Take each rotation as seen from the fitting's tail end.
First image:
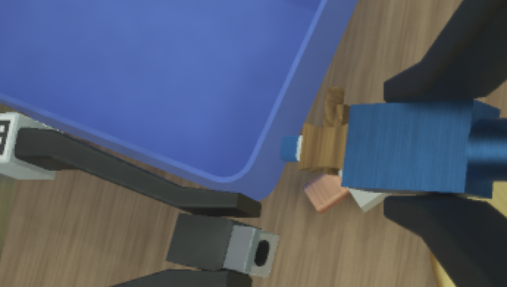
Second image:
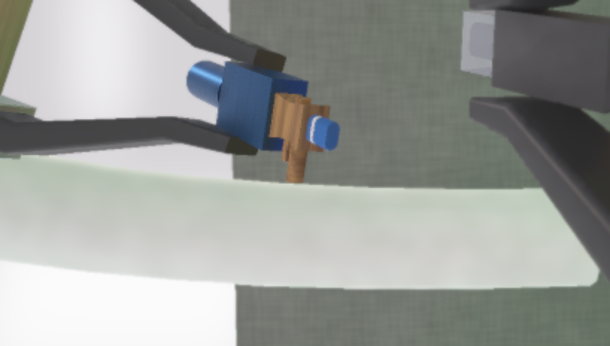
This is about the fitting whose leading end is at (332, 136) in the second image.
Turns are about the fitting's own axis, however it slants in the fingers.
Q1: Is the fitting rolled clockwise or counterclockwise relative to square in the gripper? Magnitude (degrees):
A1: Clockwise, 10°
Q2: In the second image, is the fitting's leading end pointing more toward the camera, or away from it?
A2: Toward
